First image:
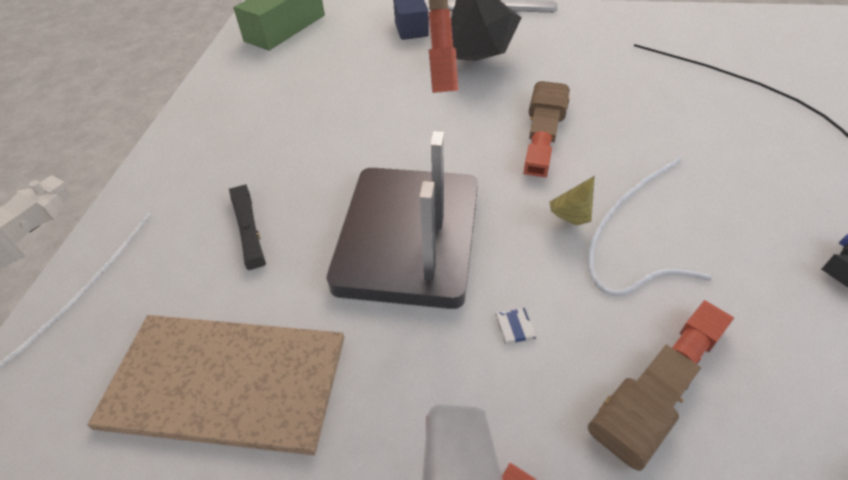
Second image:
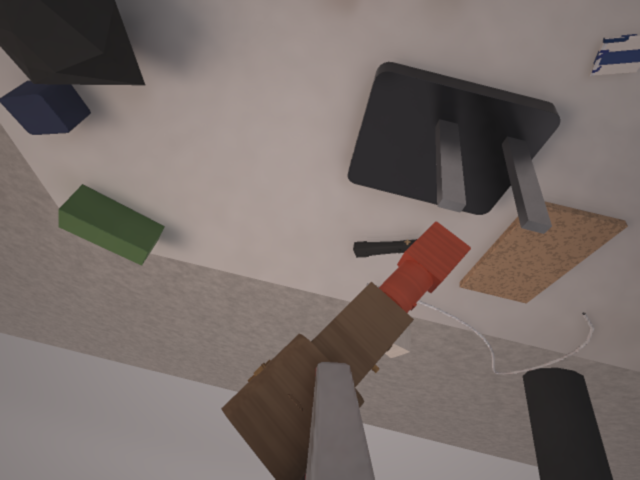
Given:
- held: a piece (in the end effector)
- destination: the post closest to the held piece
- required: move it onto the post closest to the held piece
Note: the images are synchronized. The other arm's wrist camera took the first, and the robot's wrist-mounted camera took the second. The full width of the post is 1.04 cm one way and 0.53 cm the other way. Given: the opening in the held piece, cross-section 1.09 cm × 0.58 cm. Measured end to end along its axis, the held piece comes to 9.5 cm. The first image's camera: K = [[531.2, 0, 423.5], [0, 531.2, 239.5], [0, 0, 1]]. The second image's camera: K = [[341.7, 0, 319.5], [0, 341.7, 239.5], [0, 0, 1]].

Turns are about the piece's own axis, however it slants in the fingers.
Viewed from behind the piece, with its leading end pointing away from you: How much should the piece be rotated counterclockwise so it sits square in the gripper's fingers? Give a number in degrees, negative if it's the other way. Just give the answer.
4
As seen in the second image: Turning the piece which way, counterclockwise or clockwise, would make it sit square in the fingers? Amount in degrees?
4° counterclockwise
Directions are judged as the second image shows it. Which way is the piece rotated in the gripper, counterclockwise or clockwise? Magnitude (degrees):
4° clockwise
